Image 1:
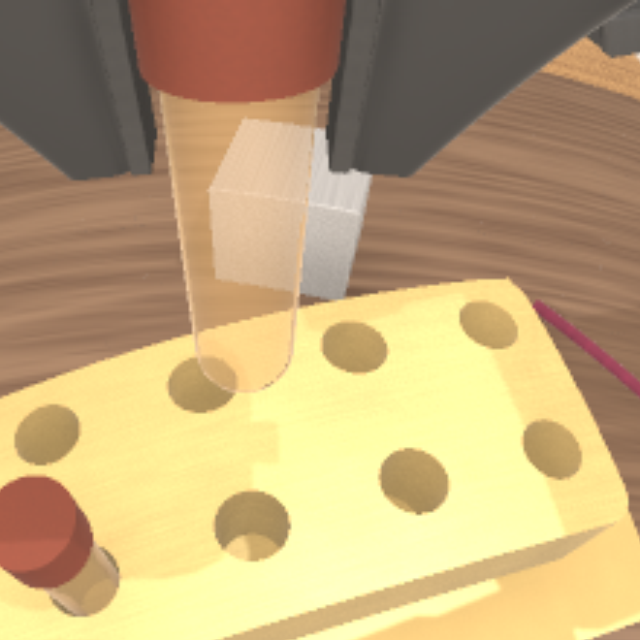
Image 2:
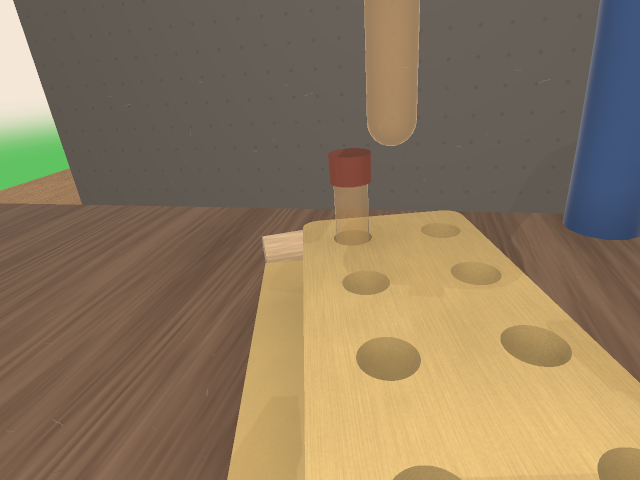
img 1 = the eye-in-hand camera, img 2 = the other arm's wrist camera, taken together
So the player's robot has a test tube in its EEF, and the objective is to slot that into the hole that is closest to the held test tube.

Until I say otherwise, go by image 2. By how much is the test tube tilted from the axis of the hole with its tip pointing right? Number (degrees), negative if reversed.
0.0
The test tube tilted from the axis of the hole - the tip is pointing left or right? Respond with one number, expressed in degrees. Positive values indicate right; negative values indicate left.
0.0
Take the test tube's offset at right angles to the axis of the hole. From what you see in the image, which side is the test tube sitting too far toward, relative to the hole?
The right
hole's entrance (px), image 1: (252, 525)
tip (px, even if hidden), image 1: (245, 371)
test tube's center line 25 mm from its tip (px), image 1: (243, 272)
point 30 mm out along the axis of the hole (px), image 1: (251, 470)
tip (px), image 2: (391, 145)
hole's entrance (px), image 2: (365, 282)
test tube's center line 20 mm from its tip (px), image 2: (391, 76)
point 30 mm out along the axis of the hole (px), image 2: (363, 205)
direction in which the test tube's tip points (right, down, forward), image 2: [0.07, 0.91, 0.41]
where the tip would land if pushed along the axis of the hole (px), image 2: (391, 282)
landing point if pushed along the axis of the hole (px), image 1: (247, 489)
